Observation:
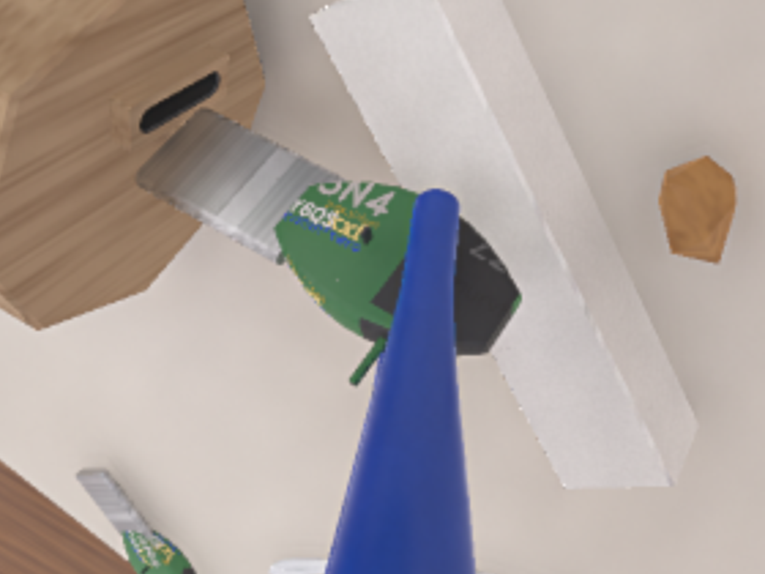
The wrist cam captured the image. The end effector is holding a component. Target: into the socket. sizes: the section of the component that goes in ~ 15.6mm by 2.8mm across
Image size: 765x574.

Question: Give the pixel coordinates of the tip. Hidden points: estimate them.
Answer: (171, 145)
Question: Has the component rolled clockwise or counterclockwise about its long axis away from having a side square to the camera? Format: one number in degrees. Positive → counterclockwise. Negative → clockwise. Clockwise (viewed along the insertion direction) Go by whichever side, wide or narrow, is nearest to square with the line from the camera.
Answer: -21
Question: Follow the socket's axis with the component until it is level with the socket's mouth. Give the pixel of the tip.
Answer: (150, 134)
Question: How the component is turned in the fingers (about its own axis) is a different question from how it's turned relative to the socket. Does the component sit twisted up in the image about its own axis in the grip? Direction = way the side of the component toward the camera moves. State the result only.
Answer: No
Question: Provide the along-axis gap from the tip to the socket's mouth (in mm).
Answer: 3.7
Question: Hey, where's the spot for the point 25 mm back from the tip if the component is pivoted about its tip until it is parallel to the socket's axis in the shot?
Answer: (315, 223)
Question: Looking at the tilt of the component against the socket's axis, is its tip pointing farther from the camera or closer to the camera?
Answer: Farther
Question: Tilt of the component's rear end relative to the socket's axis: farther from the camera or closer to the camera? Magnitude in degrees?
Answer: 7° closer
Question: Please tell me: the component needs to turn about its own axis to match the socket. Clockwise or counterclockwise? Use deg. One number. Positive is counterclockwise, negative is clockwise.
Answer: -24
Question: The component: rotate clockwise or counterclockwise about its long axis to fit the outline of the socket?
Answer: Clockwise
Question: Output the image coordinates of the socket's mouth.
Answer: (182, 101)
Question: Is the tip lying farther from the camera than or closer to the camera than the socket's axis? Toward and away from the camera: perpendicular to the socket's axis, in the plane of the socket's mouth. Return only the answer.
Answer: Closer
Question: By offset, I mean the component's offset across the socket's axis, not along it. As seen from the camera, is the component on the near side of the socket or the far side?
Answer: near
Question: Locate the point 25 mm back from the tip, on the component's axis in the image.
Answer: (307, 218)
